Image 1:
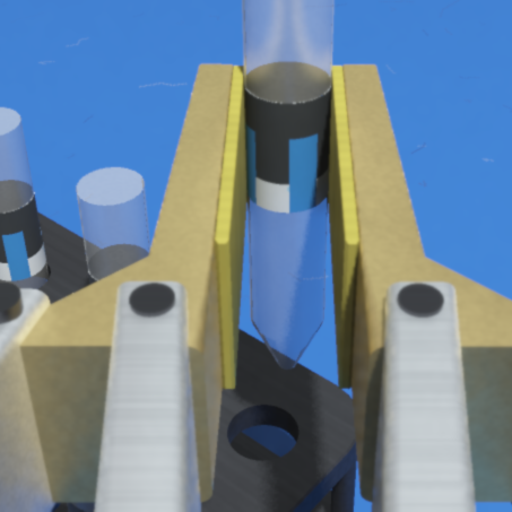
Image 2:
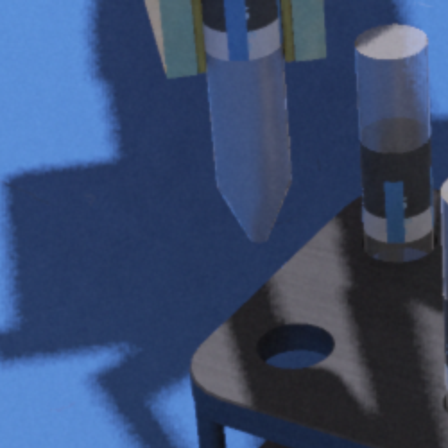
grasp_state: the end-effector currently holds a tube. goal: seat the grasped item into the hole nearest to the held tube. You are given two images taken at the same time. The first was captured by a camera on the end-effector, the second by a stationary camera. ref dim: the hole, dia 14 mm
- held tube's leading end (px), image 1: (287, 362)
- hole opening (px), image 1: (263, 431)
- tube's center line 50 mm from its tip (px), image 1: (287, 123)
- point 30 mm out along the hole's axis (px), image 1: (260, 316)
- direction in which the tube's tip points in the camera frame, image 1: [-0.01, 0.83, 0.56]
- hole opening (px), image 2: (295, 345)
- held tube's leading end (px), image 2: (258, 237)
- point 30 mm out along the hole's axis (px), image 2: (285, 201)
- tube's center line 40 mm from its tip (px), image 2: (242, 31)
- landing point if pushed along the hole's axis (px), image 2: (267, 339)
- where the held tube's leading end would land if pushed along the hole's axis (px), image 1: (287, 443)
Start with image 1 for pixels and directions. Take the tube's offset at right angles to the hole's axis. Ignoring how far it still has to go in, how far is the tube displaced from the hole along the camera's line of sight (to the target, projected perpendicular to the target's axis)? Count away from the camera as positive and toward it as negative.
-3.0 mm
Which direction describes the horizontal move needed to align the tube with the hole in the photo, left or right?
Left
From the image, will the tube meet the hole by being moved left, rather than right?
Yes
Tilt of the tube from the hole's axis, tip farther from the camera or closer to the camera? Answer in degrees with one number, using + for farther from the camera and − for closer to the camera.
0.0
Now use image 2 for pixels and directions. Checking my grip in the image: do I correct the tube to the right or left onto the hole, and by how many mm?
Right, 5.0 mm
